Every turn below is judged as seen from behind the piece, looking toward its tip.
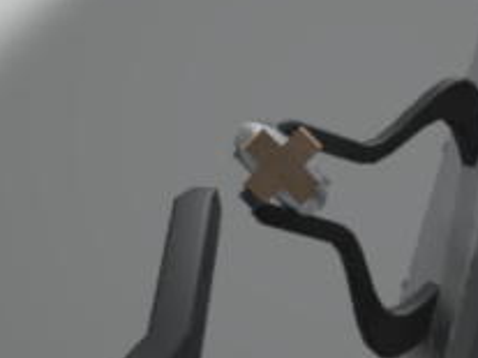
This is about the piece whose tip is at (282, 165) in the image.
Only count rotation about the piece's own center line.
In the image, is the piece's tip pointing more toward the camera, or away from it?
toward

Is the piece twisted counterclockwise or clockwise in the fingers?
counterclockwise

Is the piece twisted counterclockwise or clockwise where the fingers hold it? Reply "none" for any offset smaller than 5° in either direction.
counterclockwise
